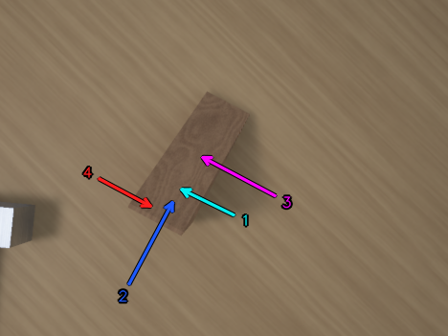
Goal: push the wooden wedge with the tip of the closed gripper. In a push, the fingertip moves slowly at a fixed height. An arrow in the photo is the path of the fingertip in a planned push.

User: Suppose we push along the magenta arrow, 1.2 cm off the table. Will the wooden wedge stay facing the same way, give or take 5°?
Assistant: No.
